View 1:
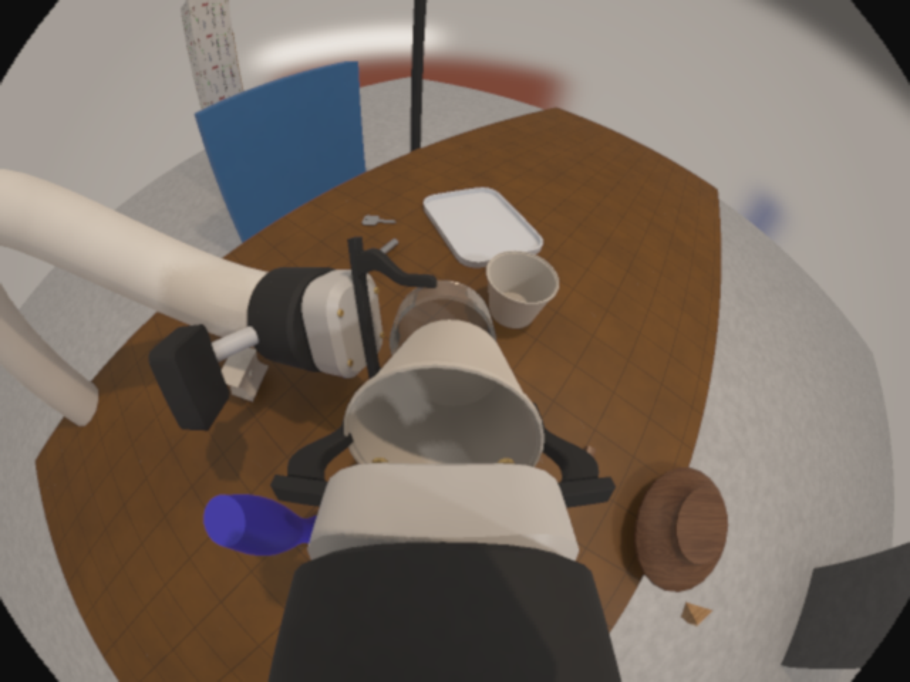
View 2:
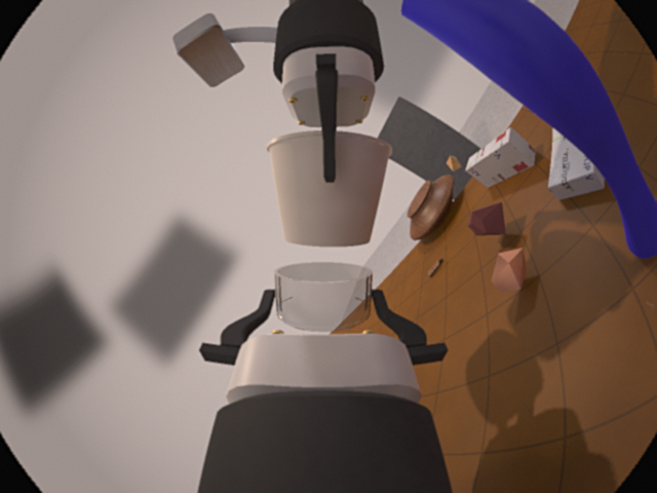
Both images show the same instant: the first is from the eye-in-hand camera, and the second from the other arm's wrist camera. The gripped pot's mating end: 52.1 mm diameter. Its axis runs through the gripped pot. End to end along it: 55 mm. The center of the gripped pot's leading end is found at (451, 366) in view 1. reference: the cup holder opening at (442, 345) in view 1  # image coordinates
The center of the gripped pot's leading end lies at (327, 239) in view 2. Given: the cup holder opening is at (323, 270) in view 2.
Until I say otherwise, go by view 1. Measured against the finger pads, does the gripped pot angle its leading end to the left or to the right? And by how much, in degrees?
4.5 deg right

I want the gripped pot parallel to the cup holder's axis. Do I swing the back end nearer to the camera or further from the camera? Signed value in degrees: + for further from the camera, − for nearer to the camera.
-1.3

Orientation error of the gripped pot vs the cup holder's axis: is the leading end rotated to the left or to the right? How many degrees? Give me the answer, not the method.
4.6 deg right

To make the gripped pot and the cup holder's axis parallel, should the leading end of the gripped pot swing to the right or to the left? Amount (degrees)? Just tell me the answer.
4.6 deg left
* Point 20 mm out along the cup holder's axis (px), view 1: (442, 365)
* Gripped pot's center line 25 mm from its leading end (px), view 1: (447, 398)
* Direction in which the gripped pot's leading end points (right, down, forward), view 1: [0.05, -0.48, 0.87]
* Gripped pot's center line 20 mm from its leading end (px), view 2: (328, 206)
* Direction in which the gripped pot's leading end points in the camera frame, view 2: [-0.03, 0.98, 0.19]
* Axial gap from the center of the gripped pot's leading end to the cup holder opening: 18.5 mm
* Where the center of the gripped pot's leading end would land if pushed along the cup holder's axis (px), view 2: (327, 268)
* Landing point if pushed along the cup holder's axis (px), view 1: (450, 348)

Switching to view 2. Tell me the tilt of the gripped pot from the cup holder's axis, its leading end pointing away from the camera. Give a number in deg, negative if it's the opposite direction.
4.6

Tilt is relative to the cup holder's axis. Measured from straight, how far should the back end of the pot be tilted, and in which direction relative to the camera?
4.6°, away from the camera

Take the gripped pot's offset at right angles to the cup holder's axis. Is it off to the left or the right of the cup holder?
right

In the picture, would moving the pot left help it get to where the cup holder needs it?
Yes
